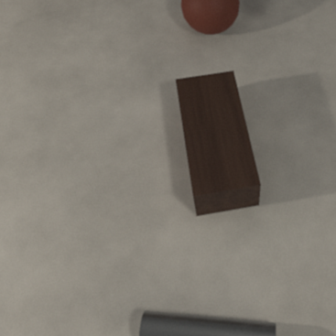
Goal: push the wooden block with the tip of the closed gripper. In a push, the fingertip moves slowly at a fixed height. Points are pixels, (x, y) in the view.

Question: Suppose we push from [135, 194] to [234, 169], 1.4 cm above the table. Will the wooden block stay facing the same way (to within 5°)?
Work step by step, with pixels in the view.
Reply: In the view, it goes mostly right.
The center of mass is at [215, 140].
The push's line passes below the center of mass.
Pushing right, below the center of mass, turns it counterclockwise.
Answer: No
